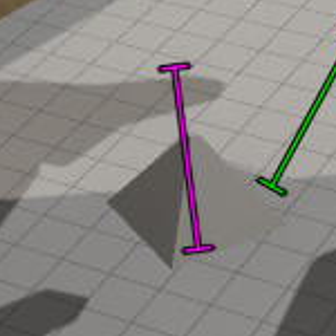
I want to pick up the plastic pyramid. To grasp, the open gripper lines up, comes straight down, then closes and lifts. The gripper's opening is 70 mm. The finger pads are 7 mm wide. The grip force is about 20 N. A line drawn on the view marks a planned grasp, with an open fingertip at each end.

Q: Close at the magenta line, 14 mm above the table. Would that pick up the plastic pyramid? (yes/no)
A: no
